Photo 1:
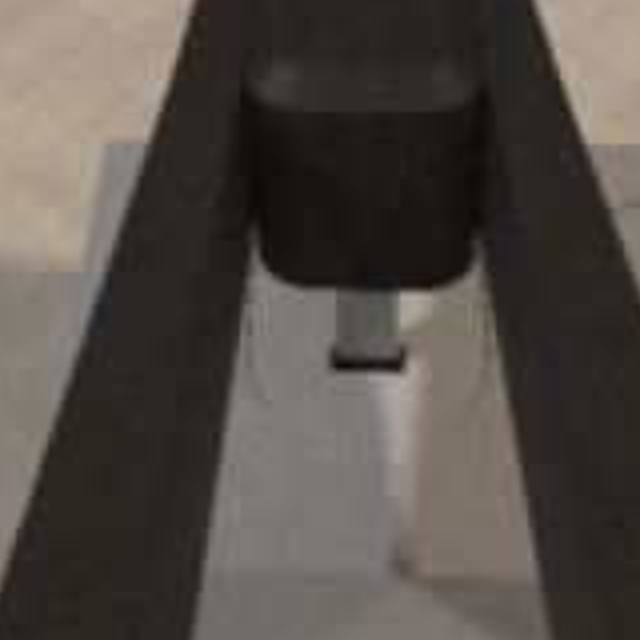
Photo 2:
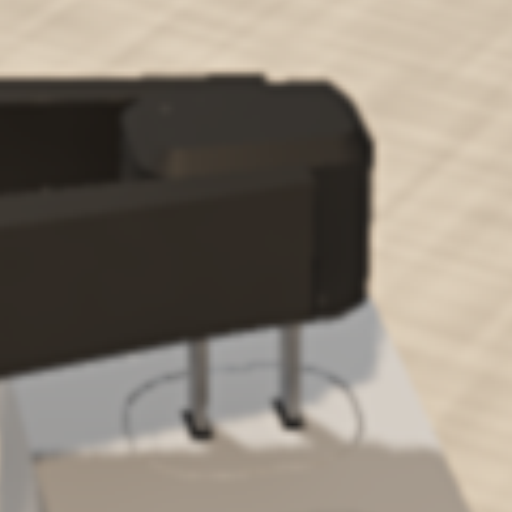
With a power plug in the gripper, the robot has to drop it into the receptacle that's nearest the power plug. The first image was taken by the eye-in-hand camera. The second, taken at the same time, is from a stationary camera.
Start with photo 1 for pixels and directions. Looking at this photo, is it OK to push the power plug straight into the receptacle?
Yes. It's lined up and straight, so guide it straight in.
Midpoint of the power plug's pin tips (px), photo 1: (366, 304)
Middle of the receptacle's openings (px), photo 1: (367, 309)
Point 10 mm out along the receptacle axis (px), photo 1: (366, 247)
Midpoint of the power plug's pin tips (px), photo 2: (243, 414)
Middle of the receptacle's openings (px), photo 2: (243, 419)
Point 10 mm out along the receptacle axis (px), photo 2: (244, 357)
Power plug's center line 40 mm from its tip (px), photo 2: (247, 159)
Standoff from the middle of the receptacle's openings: 1 mm
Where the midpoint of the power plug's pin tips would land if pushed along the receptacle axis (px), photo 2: (243, 419)
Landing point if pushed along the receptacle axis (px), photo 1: (367, 309)
